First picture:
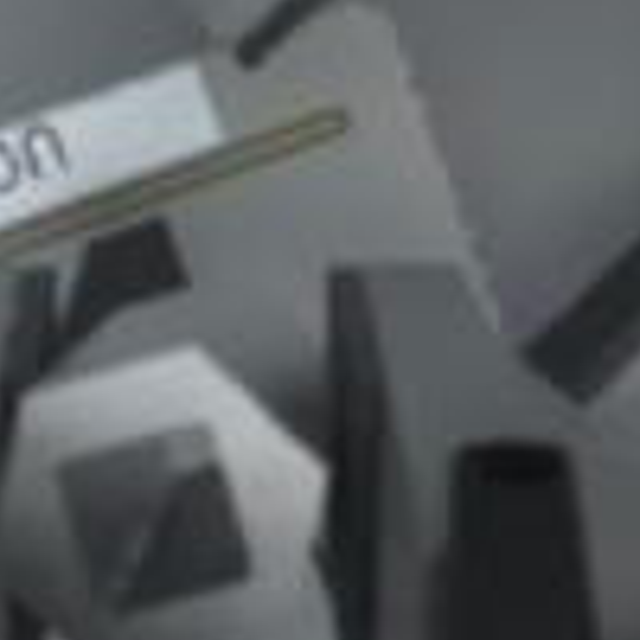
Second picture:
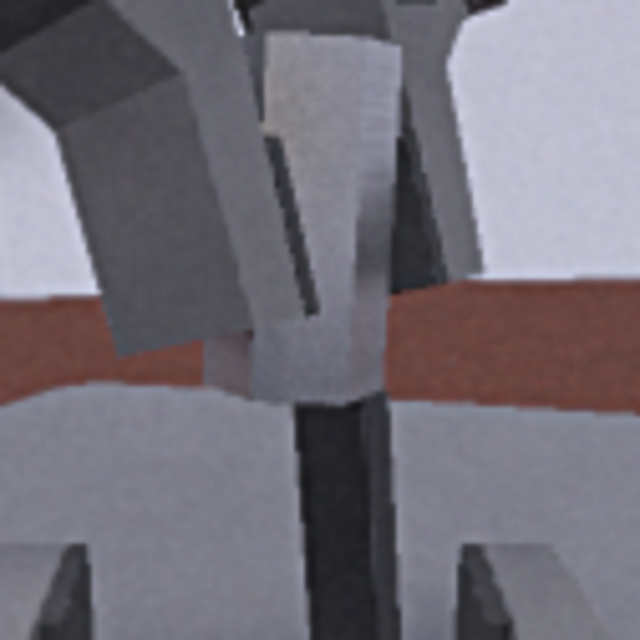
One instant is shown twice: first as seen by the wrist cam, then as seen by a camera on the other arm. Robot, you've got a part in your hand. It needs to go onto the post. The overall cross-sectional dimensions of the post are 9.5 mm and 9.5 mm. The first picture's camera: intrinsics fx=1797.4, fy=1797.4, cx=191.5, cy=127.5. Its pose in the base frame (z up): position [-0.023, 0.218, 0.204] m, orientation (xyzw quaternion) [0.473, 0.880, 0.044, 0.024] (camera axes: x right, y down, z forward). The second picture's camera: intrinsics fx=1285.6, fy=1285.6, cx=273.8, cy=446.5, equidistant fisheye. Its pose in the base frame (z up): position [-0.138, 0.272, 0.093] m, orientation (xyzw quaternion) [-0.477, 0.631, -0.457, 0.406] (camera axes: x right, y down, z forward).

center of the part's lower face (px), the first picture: [215, 398]
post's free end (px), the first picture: [119, 386]
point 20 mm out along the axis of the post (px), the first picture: [107, 454]
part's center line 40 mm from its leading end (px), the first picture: [154, 518]
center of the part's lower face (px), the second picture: [292, 388]
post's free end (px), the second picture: [340, 393]
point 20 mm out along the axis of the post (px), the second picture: [329, 230]
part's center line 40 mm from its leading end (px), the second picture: [309, 45]
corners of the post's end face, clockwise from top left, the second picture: [296, 400], [321, 385], [383, 386], [361, 402]
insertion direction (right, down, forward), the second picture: [0.08, 0.96, 0.25]
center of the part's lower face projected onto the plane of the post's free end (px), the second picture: [293, 407]
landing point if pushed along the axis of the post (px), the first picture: [215, 391]
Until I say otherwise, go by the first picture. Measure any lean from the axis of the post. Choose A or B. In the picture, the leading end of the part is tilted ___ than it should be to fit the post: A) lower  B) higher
A
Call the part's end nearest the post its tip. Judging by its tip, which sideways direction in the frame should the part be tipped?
Left
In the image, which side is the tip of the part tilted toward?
Right
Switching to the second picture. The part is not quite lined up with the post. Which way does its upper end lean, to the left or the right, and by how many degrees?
To the right, 7°
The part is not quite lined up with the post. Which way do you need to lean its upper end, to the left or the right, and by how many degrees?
To the left, 7°
